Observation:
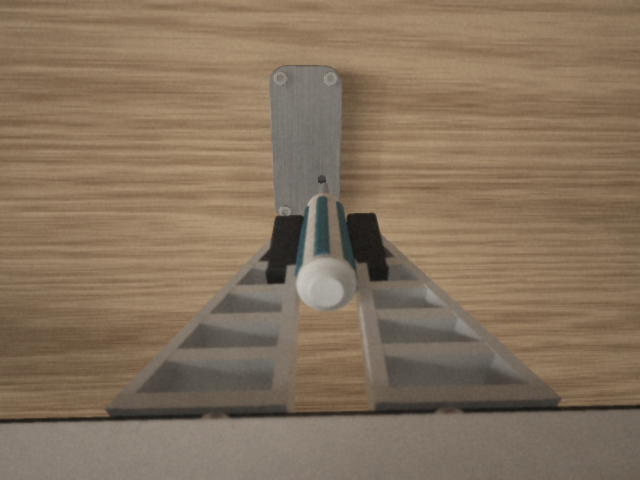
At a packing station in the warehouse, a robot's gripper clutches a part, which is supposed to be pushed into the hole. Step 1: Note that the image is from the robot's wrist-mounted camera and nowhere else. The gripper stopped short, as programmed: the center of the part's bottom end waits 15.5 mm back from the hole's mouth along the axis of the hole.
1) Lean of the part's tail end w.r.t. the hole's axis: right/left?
left
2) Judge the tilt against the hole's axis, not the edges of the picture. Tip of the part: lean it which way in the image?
Left
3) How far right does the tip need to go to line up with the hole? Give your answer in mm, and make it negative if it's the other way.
0
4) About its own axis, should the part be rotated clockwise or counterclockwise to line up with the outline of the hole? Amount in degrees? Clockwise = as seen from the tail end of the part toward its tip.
Unclear from this view: probably between 20° clockwise and 8° counterclockwise. I'd look again from closer, or from another side.
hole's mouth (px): [322, 179]
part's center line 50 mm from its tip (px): [324, 221]
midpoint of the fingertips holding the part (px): [325, 224]
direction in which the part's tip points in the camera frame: [0.00, -0.36, 0.93]
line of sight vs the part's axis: 13°
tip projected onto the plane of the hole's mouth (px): [322, 179]
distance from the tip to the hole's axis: 0 mm
